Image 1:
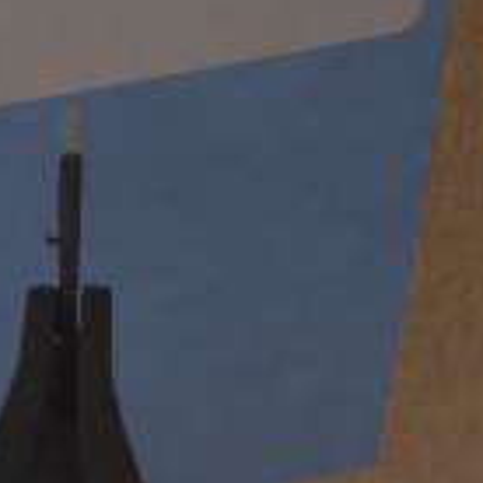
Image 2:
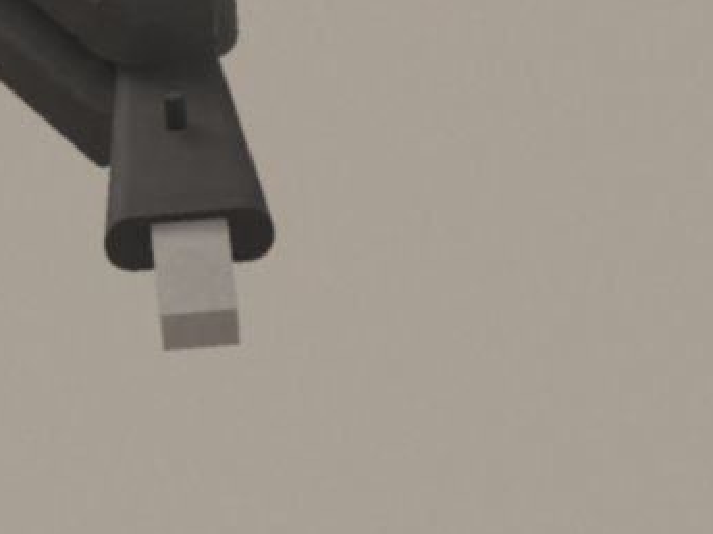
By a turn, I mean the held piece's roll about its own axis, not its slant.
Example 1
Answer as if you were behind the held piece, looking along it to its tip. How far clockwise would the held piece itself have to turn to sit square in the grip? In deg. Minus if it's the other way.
-6

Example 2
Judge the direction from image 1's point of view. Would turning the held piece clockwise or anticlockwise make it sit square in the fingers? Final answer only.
anticlockwise

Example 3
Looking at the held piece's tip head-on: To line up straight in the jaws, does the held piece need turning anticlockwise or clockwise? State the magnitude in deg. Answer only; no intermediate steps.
clockwise, 6°

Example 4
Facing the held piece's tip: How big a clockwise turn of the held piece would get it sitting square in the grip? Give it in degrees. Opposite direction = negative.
6
